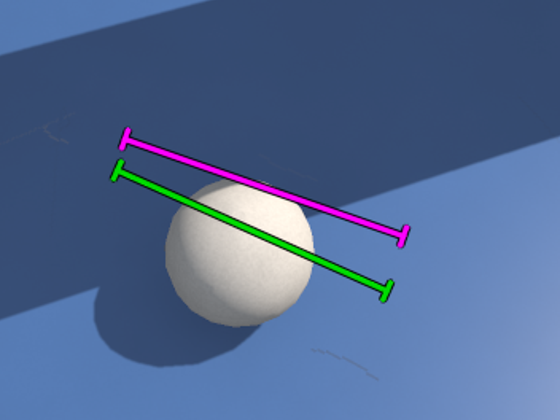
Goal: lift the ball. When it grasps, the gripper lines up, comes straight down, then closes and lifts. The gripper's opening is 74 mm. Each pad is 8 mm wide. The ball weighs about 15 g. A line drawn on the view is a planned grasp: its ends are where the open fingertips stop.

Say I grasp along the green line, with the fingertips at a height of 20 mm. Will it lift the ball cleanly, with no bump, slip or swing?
Yes.
